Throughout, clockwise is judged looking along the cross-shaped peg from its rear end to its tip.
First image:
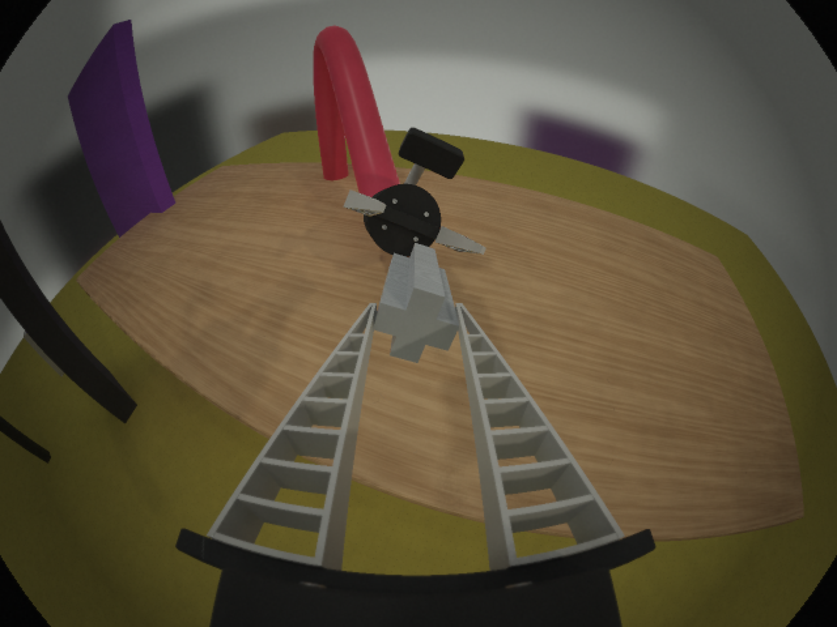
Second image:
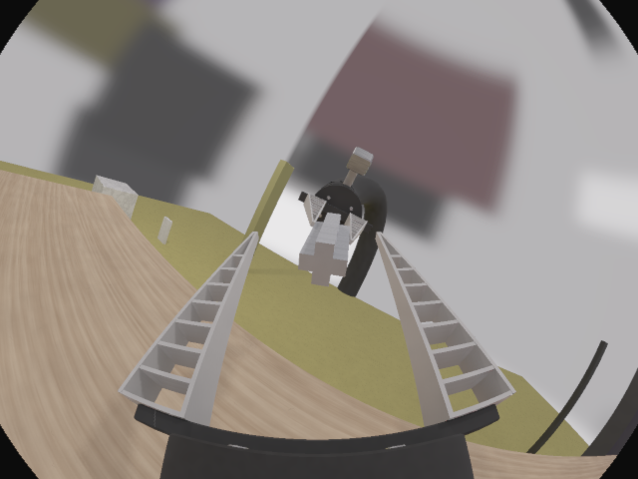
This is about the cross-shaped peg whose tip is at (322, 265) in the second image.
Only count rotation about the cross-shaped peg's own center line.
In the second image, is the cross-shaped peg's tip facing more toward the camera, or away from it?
Toward
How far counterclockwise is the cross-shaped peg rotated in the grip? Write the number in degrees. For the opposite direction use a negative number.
-18
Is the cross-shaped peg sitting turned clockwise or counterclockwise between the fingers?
Clockwise
